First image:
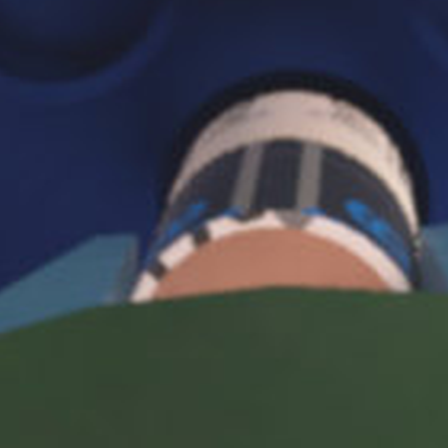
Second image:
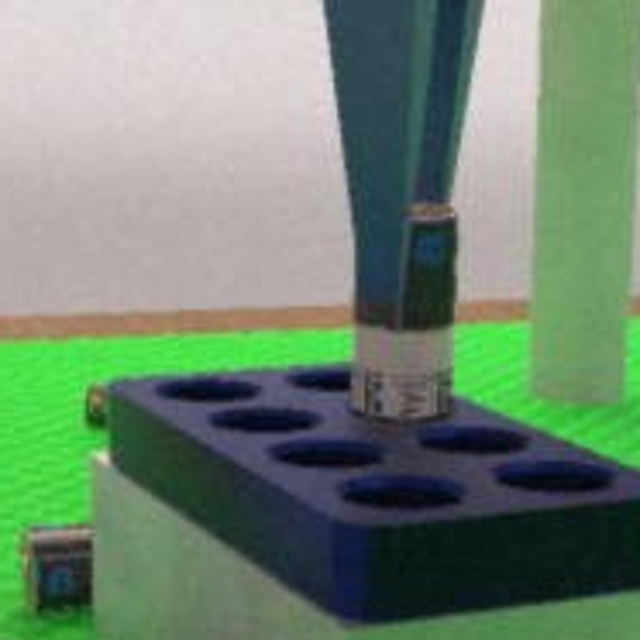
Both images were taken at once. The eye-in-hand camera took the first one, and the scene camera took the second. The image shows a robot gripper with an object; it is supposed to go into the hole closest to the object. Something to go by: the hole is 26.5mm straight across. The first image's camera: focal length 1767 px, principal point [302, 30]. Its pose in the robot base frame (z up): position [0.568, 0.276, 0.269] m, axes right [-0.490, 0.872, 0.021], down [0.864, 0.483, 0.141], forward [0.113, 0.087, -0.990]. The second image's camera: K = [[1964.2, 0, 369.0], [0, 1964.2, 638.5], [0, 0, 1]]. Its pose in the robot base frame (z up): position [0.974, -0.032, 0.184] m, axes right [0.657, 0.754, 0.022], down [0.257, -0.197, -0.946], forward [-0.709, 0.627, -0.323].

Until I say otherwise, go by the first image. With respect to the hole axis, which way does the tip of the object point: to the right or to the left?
right

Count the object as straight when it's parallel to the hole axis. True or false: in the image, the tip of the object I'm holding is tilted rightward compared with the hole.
True
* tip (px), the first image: [293, 207]
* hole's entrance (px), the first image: [293, 204]
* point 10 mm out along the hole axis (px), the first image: [295, 227]
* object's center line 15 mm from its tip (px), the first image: [289, 245]
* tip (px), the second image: [401, 405]
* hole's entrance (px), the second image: [401, 408]
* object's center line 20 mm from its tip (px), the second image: [404, 328]
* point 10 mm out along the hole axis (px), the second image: [402, 370]
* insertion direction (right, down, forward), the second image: [-0.02, 0.95, 0.32]
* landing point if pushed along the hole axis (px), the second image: [401, 408]
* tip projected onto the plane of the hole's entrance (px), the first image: [293, 206]
